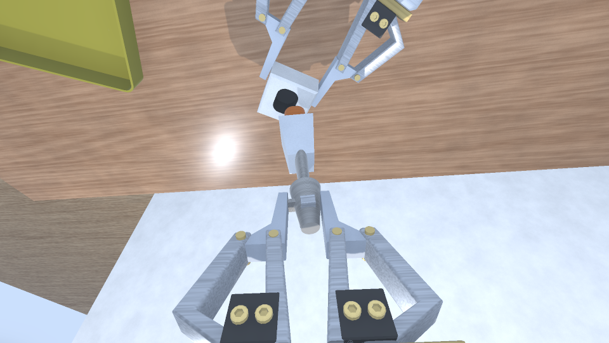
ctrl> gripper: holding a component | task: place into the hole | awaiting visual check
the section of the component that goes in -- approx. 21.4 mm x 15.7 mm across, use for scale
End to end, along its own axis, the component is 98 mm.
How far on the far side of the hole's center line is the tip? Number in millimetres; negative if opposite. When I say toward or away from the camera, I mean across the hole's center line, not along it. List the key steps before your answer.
Tip at x=294, y=116, hole at x=285, y=102
Gap along the axis ≈ 8.2 mm
Pushed straight in, it lands at x=295, y=110
Its miss has a component of 6.5 px away from the camera
Scale that way ≈ 1.06 px/mm
Offset = 6.5 / 1.06 = 6.1 mm
So: 6.1
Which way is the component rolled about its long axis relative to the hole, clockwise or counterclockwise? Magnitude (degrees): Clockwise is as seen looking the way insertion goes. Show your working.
Across its tip, its midline runs from x=285, y=117 to x=304, y=116
Matched to the hole, that would run from x=285, y=114 to x=303, y=119
So it's rolled about 24° counterclockwise
So: 24 degrees counterclockwise
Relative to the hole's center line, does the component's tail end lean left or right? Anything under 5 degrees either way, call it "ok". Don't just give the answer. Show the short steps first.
Tip at x=294, y=116
50 mm back along its center line: x=301, y=163
If it were straight, that would be at x=288, y=163
The difference has a component of 13.1 px right
At about 1.52 px/mm, that's 13.1 / 1.52 = 8.6 mm
Its tail end leans asin(8.6 / 50) = 10° that way, so its tip points left
So: Right
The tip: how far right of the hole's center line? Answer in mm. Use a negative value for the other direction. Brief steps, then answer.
Tip at x=294, y=116, hole at x=285, y=102
Gap along the axis ≈ 8.2 mm
Pushed straight in, it lands at x=295, y=110
Its miss has a component of 11.7 px right
Scale that way ≈ 1.27 px/mm
Offset = 11.7 / 1.27 = 9.2 mm
So: 9.2
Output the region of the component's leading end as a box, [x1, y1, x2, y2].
[284, 105, 304, 127]
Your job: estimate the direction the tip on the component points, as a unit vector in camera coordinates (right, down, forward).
[-0.11, -0.75, 0.65]
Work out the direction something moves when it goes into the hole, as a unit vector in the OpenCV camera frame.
[0.06, -0.75, 0.66]
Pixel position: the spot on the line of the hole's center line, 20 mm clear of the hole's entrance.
x=282, y=117
